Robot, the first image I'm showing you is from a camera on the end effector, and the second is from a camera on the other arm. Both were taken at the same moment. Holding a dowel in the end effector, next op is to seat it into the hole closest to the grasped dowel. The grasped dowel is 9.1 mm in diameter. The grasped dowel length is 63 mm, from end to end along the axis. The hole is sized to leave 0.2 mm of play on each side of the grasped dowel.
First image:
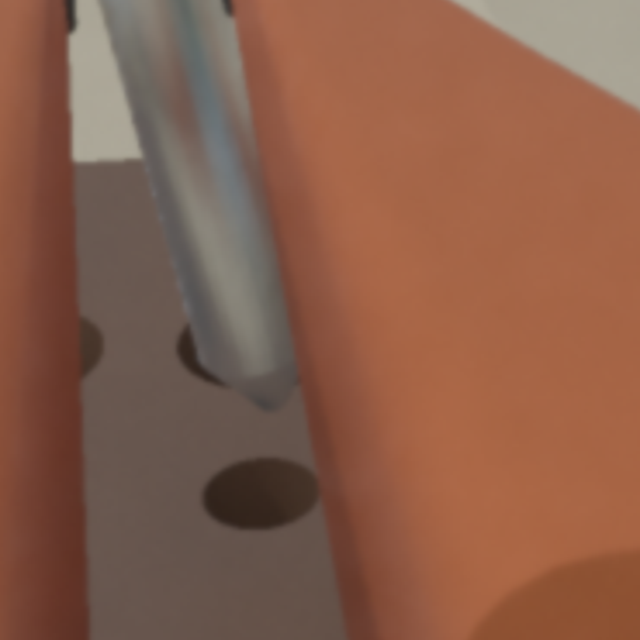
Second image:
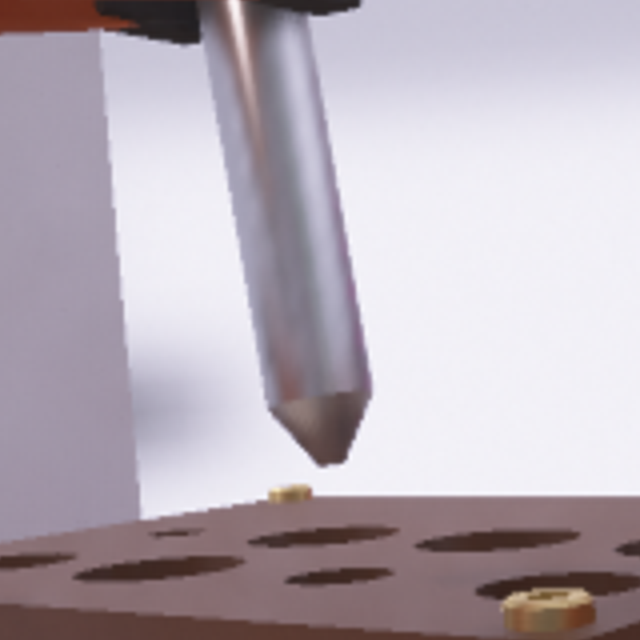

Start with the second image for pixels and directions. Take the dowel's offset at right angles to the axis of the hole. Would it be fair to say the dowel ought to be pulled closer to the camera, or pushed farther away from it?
pushed
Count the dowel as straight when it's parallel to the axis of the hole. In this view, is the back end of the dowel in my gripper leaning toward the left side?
Yes
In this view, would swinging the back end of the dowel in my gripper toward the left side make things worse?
Yes
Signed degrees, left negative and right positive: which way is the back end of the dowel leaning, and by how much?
-5°
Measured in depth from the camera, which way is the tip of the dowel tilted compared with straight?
Toward the camera
